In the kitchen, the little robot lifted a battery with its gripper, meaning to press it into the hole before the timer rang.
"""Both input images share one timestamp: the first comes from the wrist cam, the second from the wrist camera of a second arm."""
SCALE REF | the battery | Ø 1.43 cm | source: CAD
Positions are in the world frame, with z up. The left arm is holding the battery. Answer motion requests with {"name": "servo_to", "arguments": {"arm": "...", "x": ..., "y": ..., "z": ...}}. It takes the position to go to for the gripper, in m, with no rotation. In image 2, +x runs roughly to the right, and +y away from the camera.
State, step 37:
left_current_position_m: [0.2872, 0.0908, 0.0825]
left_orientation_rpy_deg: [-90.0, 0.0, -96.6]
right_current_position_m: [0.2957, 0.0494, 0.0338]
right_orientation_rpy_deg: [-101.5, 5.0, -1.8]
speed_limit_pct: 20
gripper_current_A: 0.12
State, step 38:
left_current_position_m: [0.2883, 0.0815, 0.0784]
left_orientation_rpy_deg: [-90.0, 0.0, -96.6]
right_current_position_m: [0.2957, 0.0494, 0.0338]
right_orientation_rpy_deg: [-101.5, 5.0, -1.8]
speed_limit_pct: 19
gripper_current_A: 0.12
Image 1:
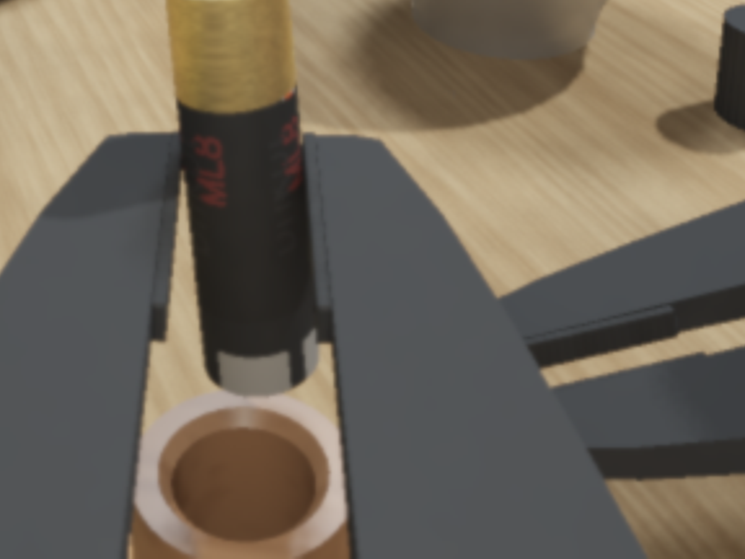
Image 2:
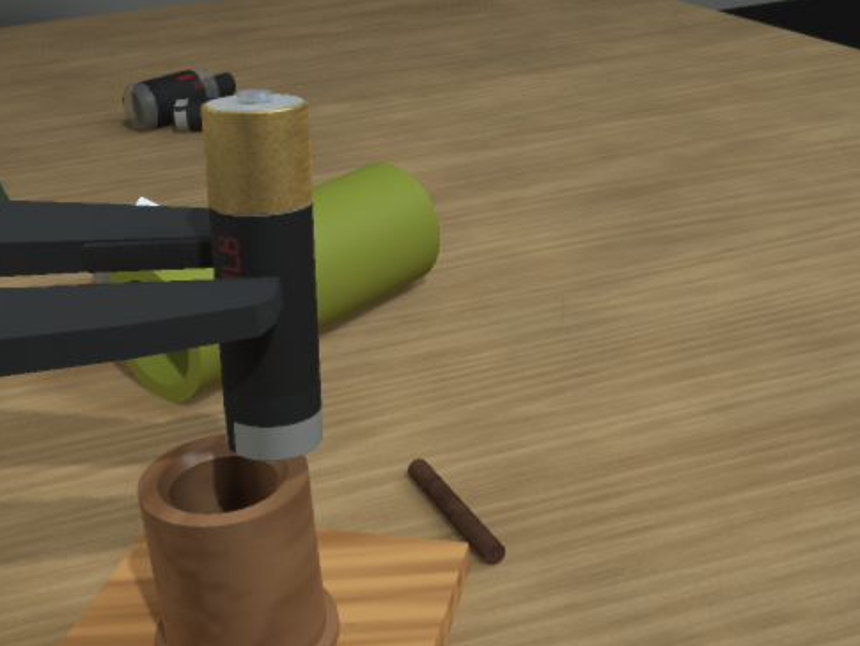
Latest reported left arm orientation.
[-90.0, 0.0, -96.6]
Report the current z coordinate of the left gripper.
0.0784 m
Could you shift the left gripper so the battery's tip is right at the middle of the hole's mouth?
{"name": "servo_to", "arguments": {"arm": "left", "x": 0.2792, "y": 0.0847, "z": 0.0710}}
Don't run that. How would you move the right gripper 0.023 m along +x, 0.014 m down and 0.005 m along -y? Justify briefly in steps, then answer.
Now at [0.2957, 0.0494, 0.0338]
Move by [0.0230, -0.0050, -0.0140]
x: 0.2957 + 0.0230 = 0.3187
y: 0.0494 - 0.0050 = 0.0444
z: 0.0338 - 0.0140 = 0.0198
So: {"name": "servo_to", "arguments": {"arm": "right", "x": 0.3187, "y": 0.0444, "z": 0.0198}}
